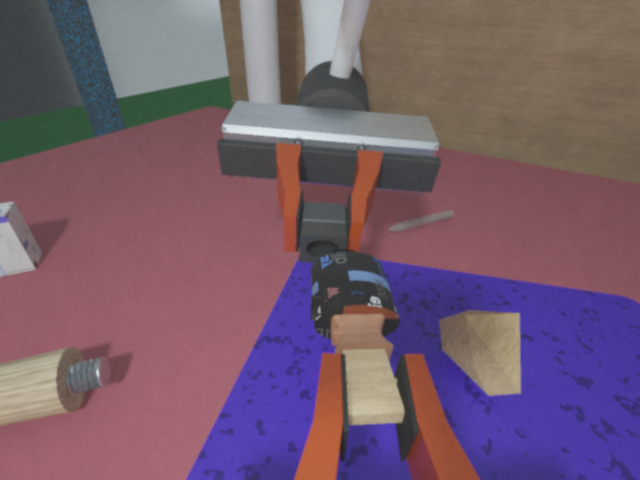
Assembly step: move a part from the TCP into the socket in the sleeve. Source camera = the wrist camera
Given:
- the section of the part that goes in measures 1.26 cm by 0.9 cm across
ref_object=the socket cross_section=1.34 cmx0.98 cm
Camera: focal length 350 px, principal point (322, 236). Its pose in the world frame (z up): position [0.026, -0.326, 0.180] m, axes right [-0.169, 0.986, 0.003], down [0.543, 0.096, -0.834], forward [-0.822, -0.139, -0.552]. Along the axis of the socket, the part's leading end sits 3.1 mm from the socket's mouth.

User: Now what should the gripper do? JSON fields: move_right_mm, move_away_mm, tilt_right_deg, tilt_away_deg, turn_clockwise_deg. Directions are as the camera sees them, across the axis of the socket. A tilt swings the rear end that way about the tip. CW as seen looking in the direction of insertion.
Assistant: {"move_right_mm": -8.9, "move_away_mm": -1.4, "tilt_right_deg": -5, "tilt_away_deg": 7, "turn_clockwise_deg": 1}

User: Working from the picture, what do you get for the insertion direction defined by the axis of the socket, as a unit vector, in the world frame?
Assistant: [-0.98, -0.16, 0.14]

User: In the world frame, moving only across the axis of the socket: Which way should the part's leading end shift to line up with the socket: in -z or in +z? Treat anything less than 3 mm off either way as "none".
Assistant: none

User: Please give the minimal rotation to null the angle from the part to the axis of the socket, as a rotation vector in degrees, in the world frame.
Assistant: [-2, 7, -4]

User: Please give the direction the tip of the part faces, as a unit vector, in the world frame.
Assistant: [-0.97, -0.24, 0.02]

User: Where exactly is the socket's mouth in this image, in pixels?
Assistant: (322, 250)

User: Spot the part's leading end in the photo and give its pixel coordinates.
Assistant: (344, 257)

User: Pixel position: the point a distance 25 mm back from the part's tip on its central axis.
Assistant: (352, 300)

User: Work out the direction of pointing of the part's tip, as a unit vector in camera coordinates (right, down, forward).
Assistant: [-0.07, -0.57, 0.82]

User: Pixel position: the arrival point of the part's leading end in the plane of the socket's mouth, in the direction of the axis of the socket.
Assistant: (344, 252)

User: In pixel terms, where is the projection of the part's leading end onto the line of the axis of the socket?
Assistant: (322, 255)

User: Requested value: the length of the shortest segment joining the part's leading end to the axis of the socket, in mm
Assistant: 9.0

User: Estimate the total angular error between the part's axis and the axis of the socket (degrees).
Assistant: 8
